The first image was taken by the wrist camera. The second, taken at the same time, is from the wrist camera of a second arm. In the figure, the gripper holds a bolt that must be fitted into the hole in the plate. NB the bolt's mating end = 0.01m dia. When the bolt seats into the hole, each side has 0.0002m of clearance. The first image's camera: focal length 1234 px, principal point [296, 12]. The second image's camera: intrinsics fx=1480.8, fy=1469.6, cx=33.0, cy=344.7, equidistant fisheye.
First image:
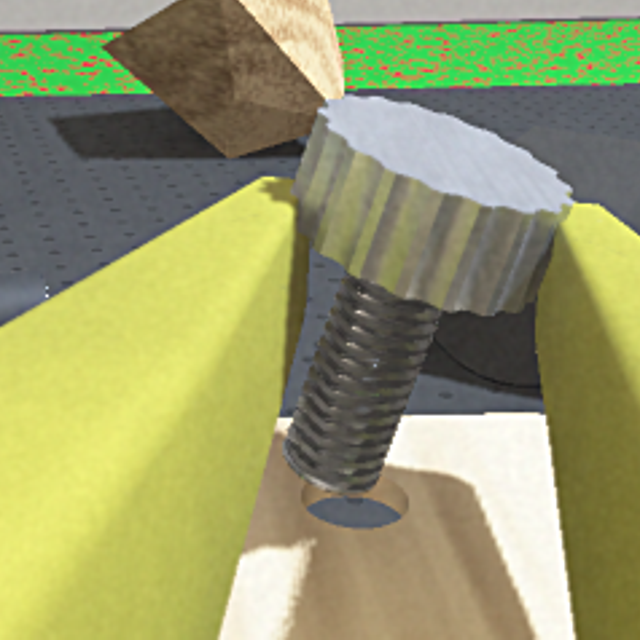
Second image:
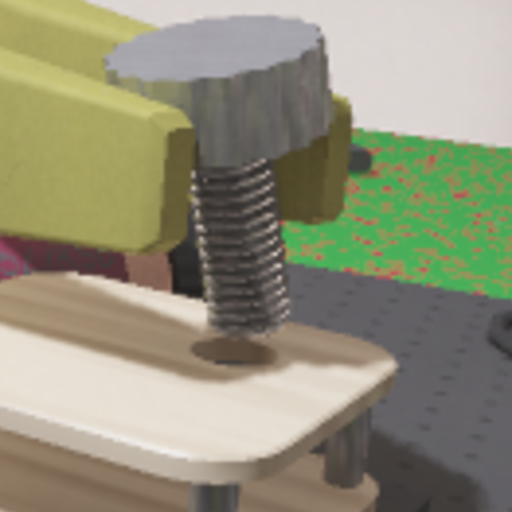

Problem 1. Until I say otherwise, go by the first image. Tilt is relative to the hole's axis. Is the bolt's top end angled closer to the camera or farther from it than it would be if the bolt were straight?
It's angled closer to the camera.
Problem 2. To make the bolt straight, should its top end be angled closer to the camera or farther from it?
It should be angled farther from the camera.
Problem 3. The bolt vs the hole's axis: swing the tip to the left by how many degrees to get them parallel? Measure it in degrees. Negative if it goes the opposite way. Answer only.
-15
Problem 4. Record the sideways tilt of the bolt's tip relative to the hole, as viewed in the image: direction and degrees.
Left, 15°
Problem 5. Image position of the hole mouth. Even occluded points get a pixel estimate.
[354, 498]
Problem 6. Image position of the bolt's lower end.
[328, 464]
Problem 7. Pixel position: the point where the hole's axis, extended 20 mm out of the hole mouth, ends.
[367, 300]
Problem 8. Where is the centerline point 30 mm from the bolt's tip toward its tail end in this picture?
[433, 183]
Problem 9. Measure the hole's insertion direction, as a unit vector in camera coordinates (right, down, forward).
[-0.05, 0.99, 0.15]
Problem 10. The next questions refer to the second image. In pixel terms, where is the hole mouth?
[234, 352]
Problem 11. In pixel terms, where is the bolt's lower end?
[250, 320]
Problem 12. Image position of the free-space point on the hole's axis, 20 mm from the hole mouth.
[251, 183]
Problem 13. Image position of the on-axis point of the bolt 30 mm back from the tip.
[217, 75]
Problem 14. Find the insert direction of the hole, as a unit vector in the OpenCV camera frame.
[-0.06, 0.95, 0.32]
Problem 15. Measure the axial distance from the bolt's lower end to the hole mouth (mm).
3.4 mm
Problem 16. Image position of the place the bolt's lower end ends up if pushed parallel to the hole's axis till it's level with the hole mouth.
[247, 347]
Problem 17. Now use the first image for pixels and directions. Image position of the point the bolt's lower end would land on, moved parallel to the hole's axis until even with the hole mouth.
[326, 497]
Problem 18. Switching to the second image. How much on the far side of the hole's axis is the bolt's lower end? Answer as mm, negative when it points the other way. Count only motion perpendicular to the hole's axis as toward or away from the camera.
2.3
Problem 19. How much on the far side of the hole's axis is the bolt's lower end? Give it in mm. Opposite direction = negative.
2.3
